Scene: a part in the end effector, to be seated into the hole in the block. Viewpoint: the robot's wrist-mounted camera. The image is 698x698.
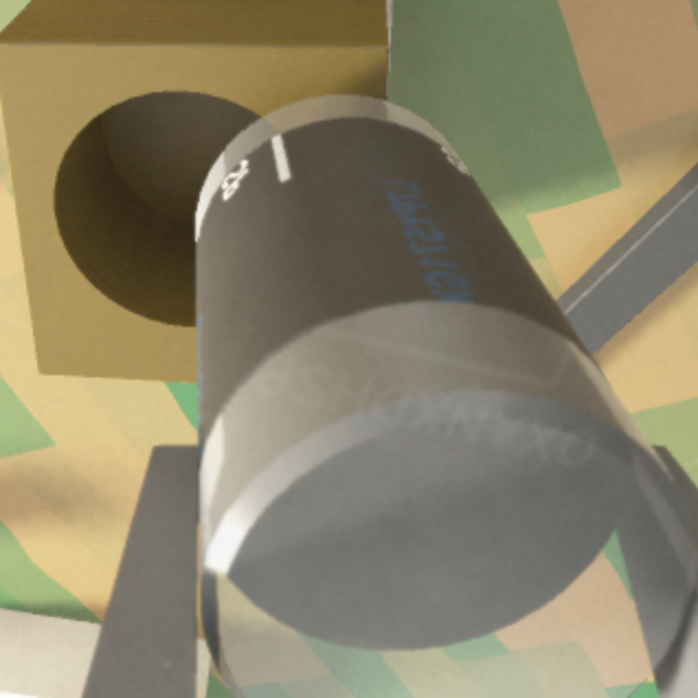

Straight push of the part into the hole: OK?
Not yet. Tilt the part's tail end 8° left and 6° away from the camera, pivoting on its leading end. Shift the part 29.7 mm left and 8.2 mm away from the camera. Then push it straight in.

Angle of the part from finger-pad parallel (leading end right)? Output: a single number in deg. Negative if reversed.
-1
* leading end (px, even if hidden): (333, 222)
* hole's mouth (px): (185, 216)
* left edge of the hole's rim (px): (54, 191)
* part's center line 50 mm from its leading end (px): (376, 364)
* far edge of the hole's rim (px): (169, 324)
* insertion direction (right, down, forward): [0.13, -0.45, 0.88]
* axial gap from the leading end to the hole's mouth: 5.8 mm
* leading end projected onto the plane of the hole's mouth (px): (334, 208)
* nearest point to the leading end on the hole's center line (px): (180, 230)
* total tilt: 10°
